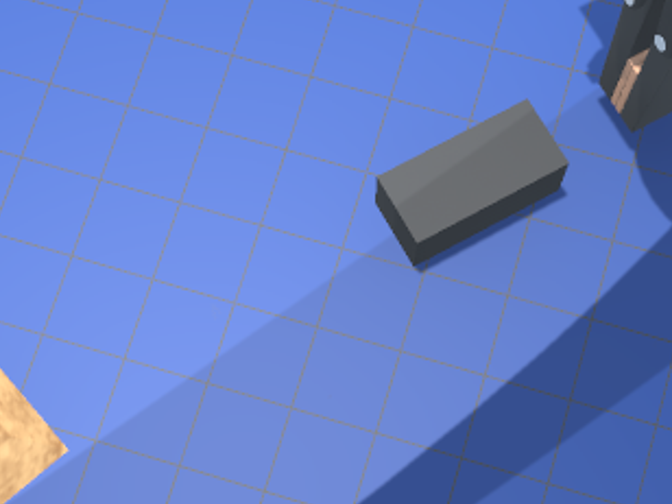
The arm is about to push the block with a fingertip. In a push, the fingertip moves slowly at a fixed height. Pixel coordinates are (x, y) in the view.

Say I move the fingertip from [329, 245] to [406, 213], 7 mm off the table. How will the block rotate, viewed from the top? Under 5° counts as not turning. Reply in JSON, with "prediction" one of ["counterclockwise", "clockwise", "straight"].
{"prediction": "straight"}
